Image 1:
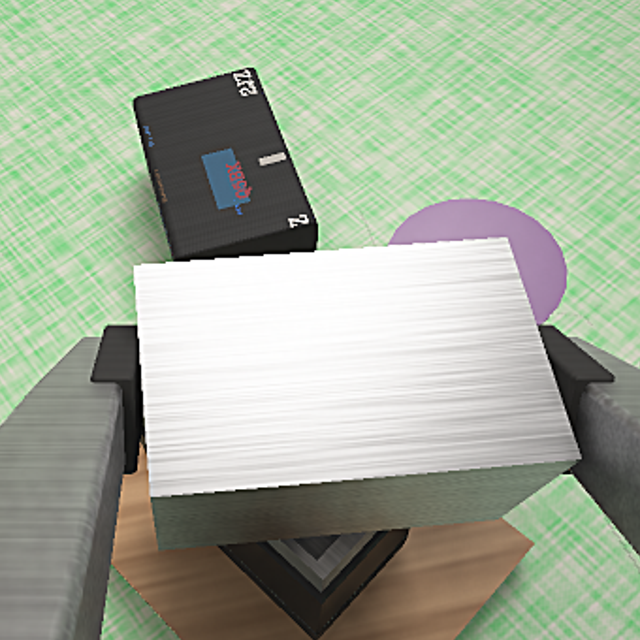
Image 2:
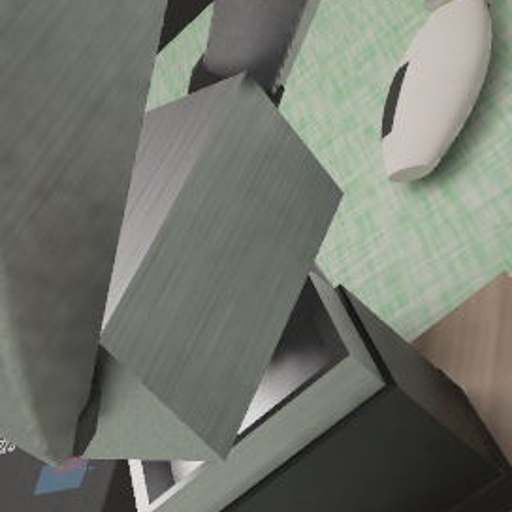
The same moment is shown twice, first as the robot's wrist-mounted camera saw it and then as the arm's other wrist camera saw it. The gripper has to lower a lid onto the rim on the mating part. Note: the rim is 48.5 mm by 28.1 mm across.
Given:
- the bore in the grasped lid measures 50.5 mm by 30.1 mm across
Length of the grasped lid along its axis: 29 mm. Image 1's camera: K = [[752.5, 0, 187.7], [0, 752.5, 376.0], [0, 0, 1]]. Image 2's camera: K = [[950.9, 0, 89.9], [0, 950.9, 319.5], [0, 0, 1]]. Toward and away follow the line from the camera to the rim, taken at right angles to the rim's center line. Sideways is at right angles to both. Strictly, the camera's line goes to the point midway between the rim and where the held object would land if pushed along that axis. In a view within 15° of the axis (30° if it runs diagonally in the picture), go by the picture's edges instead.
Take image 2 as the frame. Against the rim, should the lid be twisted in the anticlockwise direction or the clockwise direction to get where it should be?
clockwise
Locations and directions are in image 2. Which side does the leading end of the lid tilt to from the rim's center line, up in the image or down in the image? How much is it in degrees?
Down, 7 degrees
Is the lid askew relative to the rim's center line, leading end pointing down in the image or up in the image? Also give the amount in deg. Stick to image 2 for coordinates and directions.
Down, 7 degrees
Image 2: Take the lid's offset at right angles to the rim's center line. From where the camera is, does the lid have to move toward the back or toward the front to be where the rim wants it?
back
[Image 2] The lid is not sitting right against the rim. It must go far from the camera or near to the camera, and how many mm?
Far from the camera, by 2 mm.
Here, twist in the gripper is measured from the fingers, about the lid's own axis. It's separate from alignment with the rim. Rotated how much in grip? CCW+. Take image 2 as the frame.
+5°
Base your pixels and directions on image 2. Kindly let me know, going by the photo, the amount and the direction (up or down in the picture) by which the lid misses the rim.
Up, 8 mm
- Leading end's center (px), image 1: (311, 435)
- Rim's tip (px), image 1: (274, 434)
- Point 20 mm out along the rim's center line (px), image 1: (272, 386)
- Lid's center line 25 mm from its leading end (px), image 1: (337, 370)
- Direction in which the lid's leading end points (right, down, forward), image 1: [0.00, 0.44, 0.90]
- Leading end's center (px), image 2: (212, 328)
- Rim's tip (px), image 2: (222, 390)
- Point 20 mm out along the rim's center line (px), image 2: (145, 333)
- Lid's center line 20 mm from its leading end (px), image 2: (141, 253)
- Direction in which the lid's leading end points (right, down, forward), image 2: [0.65, 0.62, 0.44]
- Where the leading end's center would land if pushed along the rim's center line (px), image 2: (254, 359)
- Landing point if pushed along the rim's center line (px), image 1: (310, 459)
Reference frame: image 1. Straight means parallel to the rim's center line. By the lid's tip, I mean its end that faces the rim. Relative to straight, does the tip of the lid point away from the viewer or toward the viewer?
away
